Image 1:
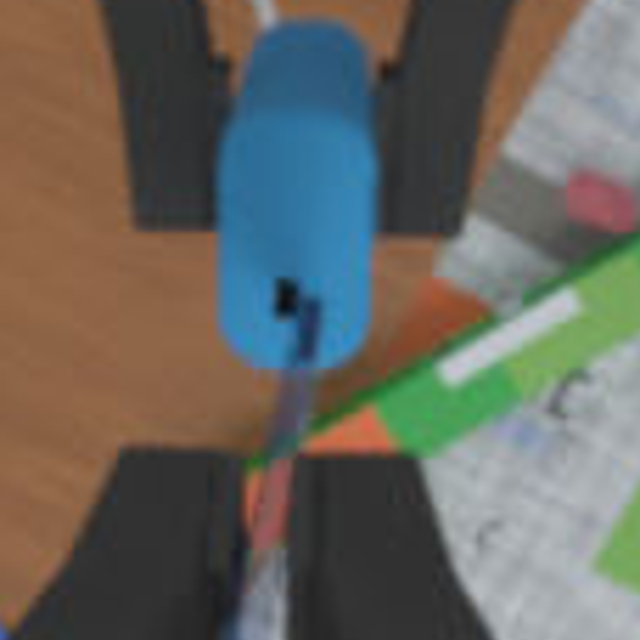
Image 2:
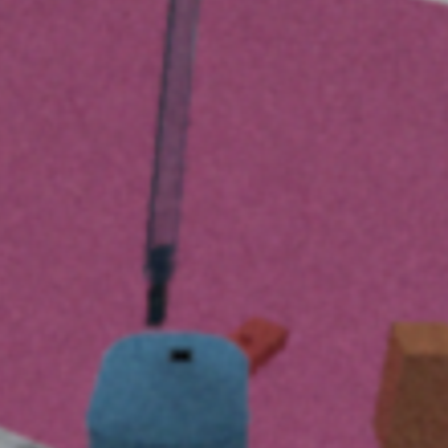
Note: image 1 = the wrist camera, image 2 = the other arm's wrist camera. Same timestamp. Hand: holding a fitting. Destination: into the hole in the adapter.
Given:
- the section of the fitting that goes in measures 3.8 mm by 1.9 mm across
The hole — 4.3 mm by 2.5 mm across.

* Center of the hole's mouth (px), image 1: x=286, y=298
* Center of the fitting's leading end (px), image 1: x=312, y=312
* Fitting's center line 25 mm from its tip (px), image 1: x=291, y=414
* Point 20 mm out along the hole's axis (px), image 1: x=279, y=374
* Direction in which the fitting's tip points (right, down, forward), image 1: [-0.04, -0.45, 0.89]
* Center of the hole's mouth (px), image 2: x=181, y=355
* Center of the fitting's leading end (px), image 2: x=156, y=322
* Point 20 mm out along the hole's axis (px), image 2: x=186, y=183
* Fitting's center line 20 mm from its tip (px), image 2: x=170, y=148
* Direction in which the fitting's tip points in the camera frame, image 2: [-0.12, 0.90, 0.43]
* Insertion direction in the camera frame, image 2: [-0.07, 0.90, 0.44]
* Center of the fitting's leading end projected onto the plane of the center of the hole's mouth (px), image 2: x=155, y=354
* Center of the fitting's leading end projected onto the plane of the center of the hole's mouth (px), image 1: x=313, y=299
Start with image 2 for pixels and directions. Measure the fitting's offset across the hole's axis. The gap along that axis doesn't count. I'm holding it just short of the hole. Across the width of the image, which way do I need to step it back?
To the right.
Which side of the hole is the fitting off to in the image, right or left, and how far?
Left, 3.0 mm
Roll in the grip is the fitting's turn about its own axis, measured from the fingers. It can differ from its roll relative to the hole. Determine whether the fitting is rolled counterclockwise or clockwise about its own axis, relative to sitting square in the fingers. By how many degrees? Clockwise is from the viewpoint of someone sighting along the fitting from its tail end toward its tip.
Hard to tell from this view: probably between 33° clockwise and 9° counterclockwise. A closer look or another angle would help.
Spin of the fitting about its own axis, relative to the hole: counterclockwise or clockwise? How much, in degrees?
Unclear from this view: probably between 17° clockwise and 25° counterclockwise. A closer look or another angle would help.
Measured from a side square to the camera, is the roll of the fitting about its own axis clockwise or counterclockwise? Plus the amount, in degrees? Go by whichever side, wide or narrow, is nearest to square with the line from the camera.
Can't tell exactly from this view: somewhere between 50° clockwise and 7° counterclockwise. A closer look or another angle would help.
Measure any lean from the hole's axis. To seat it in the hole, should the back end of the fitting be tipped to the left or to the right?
left
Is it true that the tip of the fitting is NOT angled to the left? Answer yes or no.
no
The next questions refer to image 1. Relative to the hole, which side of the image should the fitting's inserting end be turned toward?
Left
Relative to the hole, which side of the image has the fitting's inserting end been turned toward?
Right
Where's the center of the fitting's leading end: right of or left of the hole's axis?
Right
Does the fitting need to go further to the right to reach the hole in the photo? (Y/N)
N
